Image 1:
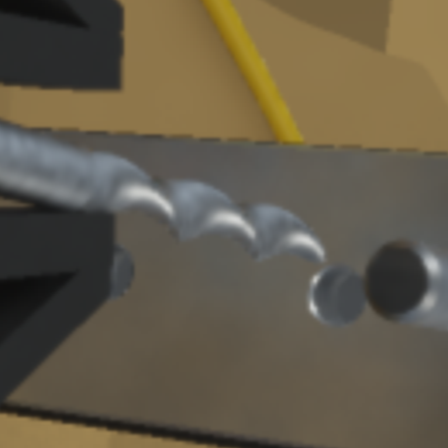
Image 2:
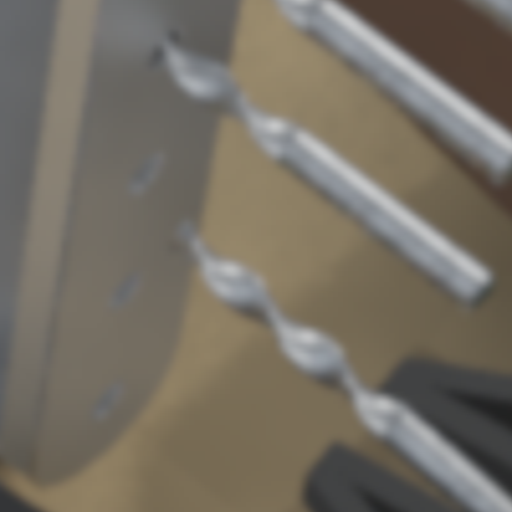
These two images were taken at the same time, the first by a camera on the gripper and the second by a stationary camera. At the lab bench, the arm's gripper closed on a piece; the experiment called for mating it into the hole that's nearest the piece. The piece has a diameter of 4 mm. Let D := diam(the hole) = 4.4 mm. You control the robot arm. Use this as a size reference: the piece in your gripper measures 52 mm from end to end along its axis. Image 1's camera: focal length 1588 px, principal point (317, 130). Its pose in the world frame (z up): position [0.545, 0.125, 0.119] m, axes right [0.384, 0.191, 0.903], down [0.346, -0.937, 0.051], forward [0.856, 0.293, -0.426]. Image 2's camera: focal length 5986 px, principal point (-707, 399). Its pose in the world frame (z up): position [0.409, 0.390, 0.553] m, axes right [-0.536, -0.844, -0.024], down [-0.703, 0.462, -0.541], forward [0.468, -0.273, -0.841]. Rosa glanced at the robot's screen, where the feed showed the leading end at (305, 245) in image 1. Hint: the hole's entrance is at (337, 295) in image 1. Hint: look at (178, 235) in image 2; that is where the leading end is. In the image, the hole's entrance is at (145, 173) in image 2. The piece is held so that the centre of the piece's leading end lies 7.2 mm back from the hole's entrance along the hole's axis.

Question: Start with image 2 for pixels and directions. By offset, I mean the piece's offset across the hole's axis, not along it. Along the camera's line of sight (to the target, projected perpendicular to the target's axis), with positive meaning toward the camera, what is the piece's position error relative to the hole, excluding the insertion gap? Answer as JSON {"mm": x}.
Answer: {"mm": 1.8}
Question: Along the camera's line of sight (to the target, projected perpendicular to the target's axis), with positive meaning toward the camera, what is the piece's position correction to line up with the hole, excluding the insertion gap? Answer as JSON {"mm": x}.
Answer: {"mm": -1.8}
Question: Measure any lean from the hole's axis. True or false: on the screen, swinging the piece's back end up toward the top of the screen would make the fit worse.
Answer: False
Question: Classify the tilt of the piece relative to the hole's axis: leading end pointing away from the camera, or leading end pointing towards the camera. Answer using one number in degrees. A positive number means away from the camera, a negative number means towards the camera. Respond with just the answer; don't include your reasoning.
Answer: -1.5
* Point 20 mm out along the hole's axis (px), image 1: (213, 274)
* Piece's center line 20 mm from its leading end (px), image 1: (155, 202)
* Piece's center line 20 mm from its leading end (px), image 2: (328, 366)
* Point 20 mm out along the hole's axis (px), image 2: (299, 295)
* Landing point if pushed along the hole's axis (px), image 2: (123, 191)
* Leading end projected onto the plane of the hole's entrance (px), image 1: (344, 254)
